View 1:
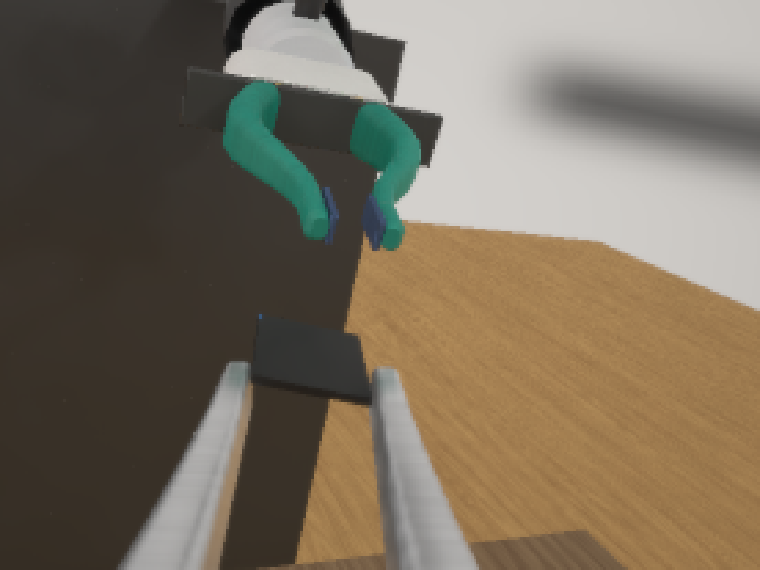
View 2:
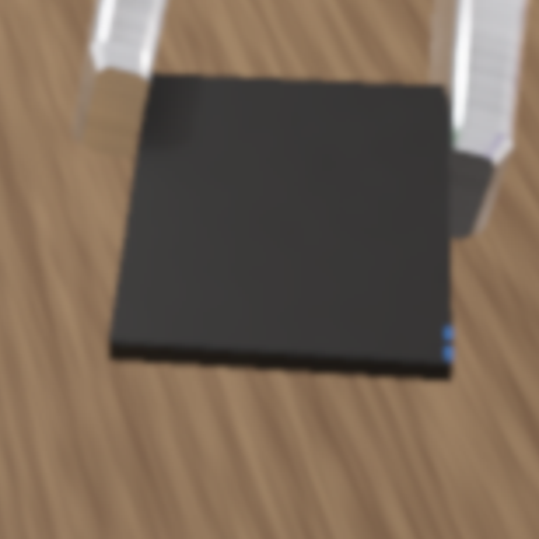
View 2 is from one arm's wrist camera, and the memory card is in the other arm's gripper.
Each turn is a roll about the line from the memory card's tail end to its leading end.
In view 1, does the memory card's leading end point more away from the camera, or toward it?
Away
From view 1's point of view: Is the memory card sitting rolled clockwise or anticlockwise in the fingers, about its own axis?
Clockwise
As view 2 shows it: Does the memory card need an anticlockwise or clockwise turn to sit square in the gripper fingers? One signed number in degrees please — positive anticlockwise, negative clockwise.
-12
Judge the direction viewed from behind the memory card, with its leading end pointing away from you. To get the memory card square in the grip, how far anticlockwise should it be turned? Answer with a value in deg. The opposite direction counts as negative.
12
